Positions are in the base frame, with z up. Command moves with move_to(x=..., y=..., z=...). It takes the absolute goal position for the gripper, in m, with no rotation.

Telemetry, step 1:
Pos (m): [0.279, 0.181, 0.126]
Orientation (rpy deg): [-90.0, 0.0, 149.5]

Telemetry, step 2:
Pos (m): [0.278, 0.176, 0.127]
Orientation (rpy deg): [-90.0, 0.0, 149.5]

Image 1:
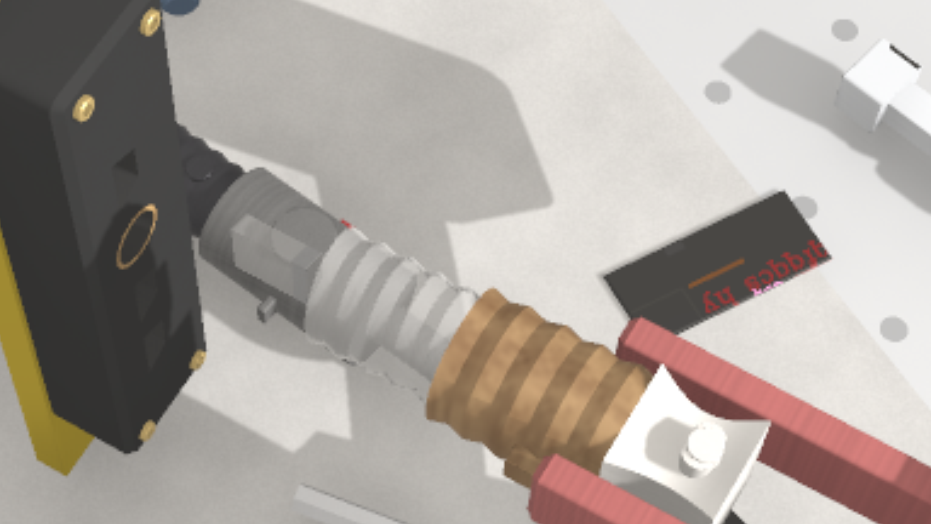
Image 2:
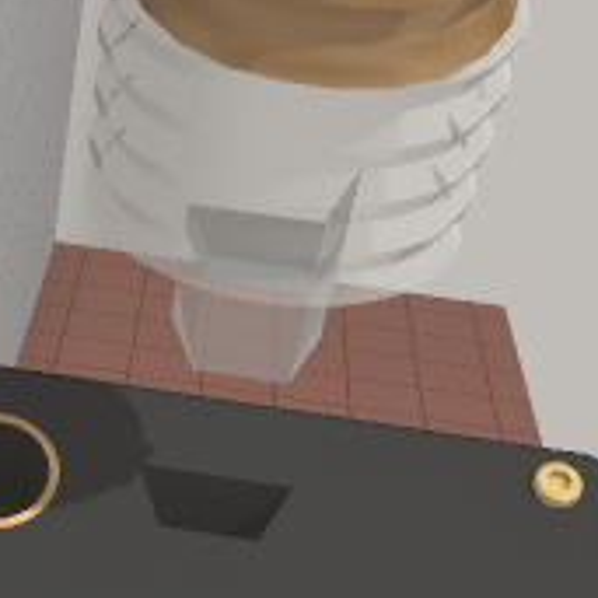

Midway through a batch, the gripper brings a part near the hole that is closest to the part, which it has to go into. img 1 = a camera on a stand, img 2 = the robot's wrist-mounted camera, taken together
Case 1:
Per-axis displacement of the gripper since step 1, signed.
[-0.001, -0.005, 0.001]
